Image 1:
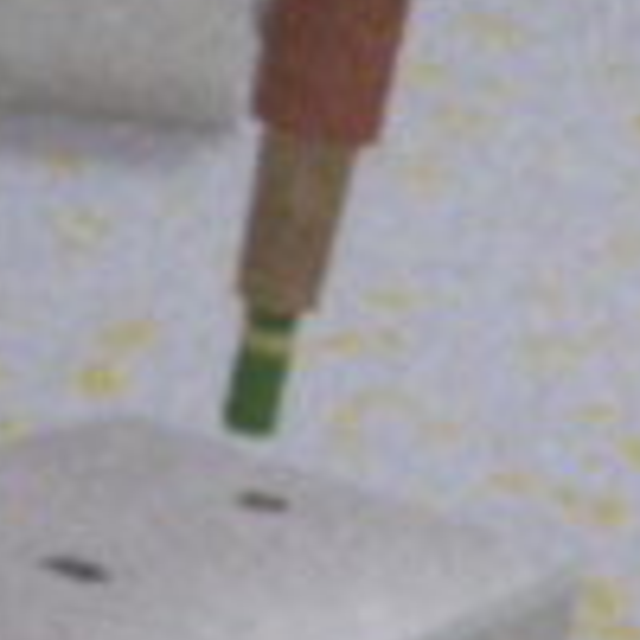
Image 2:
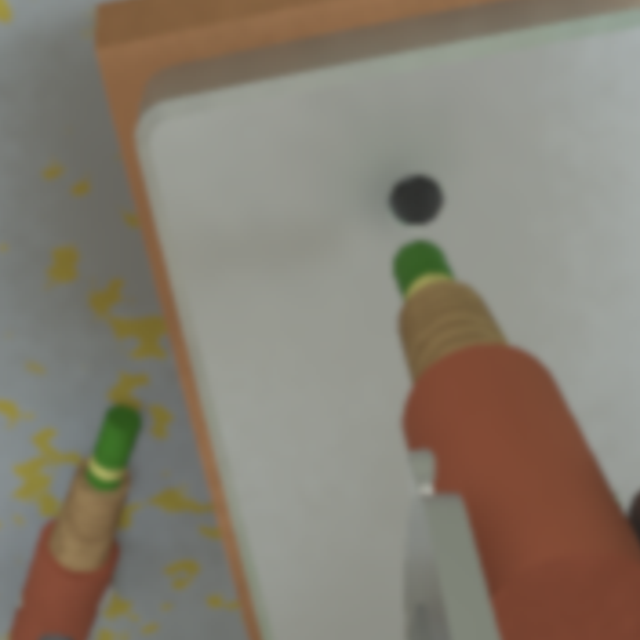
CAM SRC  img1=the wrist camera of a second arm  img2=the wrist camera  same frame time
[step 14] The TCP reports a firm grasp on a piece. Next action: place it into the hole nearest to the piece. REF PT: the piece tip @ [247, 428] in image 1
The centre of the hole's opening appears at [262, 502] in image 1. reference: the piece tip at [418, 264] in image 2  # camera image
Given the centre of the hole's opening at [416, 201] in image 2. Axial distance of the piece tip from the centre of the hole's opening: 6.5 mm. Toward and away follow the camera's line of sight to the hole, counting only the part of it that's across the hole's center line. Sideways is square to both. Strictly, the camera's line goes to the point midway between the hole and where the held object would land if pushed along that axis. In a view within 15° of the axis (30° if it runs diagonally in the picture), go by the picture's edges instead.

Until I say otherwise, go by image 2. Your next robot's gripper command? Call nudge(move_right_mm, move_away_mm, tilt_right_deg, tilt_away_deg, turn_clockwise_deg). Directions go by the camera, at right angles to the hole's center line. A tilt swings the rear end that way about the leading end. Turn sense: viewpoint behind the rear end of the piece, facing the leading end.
nudge(1.5, -2.7, -2, 0, 0)
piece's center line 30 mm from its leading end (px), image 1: [325, 70]
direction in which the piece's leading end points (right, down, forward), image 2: [-0.04, -0.39, 0.92]
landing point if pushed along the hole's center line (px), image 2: [408, 233]
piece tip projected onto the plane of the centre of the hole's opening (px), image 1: [233, 504]
